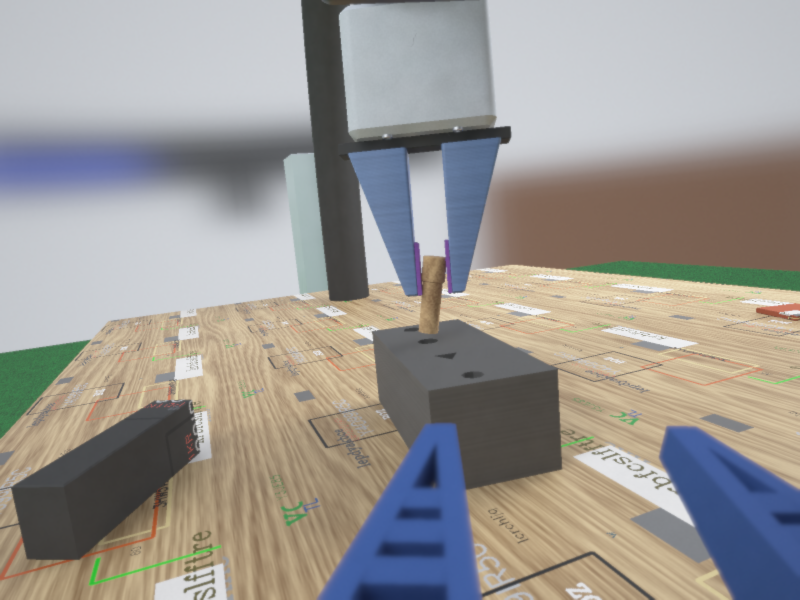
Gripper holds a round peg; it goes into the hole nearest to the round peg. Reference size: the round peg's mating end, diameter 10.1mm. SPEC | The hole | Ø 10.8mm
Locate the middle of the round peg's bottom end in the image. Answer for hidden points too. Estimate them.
(428, 331)
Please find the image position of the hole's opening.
(427, 341)
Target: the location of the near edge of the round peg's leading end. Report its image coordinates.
(428, 333)
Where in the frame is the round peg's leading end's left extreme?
(418, 331)
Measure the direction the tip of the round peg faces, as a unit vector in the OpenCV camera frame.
[-0.08, 0.99, 0.13]
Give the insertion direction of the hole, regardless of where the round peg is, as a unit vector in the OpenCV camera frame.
[0.09, 0.98, 0.16]
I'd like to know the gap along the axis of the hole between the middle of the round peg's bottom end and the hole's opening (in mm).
5.0
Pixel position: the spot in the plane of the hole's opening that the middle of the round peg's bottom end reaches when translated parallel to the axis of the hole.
(429, 341)
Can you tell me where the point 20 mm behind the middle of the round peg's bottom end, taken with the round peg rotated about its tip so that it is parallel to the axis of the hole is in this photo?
(425, 293)
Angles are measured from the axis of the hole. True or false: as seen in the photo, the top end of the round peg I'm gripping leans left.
False
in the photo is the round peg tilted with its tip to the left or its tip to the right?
left
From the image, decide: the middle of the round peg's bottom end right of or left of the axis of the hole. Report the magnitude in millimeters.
0.7 mm right
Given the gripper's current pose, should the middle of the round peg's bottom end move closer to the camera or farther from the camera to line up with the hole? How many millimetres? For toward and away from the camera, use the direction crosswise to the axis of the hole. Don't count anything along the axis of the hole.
0.3 mm farther
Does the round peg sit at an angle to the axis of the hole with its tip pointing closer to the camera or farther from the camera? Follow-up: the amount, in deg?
2 deg closer
